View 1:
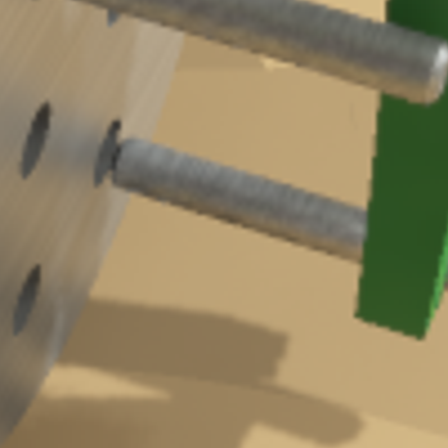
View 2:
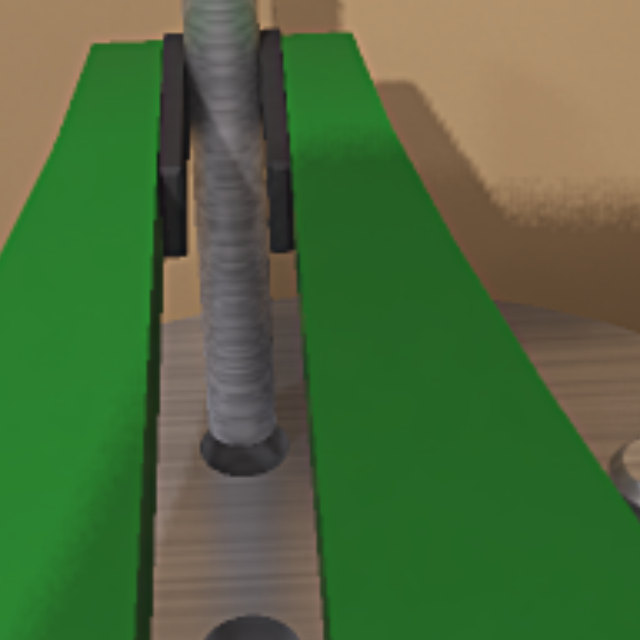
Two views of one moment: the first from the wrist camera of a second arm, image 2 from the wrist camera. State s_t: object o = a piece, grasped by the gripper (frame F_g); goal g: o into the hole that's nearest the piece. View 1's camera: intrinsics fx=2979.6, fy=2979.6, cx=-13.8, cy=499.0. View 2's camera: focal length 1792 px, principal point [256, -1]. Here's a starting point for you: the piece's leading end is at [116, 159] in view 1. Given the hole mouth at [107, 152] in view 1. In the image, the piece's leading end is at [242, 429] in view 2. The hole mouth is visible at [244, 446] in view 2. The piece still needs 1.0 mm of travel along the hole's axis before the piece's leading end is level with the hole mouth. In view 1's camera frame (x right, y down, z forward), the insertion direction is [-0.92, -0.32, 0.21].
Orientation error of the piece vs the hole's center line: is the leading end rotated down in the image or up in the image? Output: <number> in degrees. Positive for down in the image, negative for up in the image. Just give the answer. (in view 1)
0

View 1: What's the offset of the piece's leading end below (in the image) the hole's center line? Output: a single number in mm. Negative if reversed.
0.4

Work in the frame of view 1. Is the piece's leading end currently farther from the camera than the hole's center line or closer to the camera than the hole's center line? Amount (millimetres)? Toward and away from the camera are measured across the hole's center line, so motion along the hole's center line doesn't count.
0.6 mm farther

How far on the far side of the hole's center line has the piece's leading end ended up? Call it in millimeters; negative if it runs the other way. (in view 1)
0.6

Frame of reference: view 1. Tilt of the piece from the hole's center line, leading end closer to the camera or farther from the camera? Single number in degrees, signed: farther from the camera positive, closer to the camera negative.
0
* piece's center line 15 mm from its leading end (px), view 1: [259, 204]
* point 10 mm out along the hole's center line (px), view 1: [201, 181]
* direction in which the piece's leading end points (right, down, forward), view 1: [-0.92, -0.32, 0.21]
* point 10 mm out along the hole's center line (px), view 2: [239, 345]
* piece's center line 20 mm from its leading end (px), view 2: [231, 221]
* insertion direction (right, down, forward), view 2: [0.04, 0.89, 0.45]
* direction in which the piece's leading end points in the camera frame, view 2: [0.04, 0.89, 0.45]
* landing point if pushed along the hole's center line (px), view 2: [243, 439]
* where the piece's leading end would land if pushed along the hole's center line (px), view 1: [107, 156]

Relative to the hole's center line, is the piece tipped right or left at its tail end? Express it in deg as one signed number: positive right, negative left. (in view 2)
0
